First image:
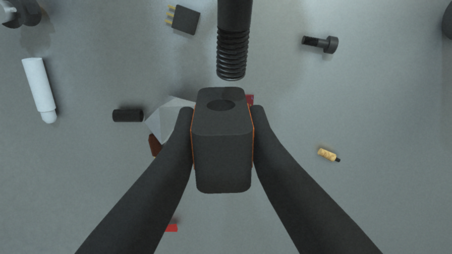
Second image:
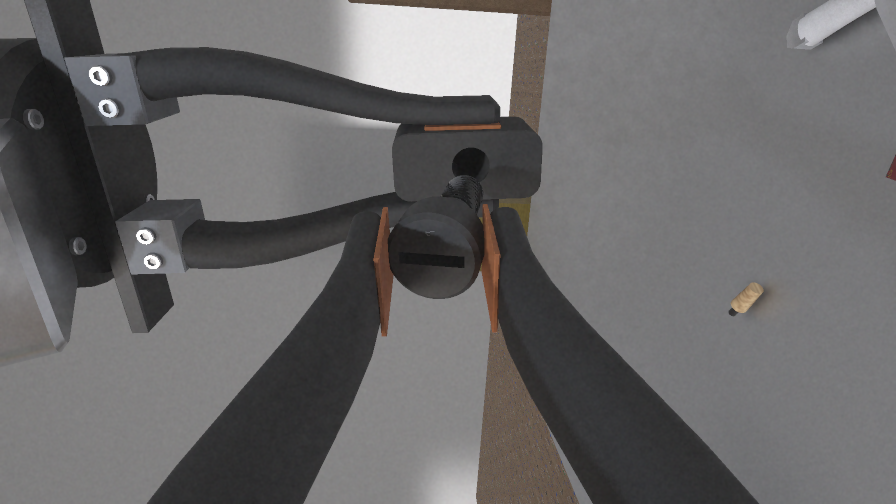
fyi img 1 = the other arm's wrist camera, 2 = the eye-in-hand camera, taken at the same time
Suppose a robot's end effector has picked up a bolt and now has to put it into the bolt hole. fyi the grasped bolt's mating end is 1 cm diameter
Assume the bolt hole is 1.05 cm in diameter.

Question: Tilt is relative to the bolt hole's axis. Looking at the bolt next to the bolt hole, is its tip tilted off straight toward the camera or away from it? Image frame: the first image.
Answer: Its tip is tilted off away from the camera.
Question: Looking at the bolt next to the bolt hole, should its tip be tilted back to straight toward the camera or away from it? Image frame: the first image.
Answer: Its tip should be tilted back toward the camera.
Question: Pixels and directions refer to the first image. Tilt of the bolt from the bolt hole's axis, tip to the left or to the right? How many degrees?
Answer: 3° left
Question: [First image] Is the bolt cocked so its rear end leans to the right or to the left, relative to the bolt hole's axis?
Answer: Right
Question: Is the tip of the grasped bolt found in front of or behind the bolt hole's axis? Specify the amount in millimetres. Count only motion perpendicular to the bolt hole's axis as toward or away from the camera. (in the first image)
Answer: 2 mm in front
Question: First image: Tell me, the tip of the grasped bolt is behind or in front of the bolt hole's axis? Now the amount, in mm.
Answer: 2 mm in front
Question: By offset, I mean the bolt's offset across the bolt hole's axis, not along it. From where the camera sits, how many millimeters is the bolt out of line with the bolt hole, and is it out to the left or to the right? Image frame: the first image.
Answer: 4 mm, to the right
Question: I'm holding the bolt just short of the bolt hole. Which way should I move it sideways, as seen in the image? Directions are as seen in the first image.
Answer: Left.
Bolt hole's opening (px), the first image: (220, 104)
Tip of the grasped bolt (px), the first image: (230, 73)
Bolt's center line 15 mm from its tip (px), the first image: (233, 29)
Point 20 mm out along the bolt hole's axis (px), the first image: (219, 48)
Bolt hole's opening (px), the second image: (470, 166)
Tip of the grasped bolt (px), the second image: (464, 192)
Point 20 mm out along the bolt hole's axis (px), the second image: (477, 187)
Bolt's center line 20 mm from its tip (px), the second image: (449, 223)
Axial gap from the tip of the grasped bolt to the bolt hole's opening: 12 mm
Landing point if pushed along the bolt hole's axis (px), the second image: (462, 179)
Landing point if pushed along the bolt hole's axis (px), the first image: (231, 107)
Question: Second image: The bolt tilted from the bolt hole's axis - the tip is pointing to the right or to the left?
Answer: Right
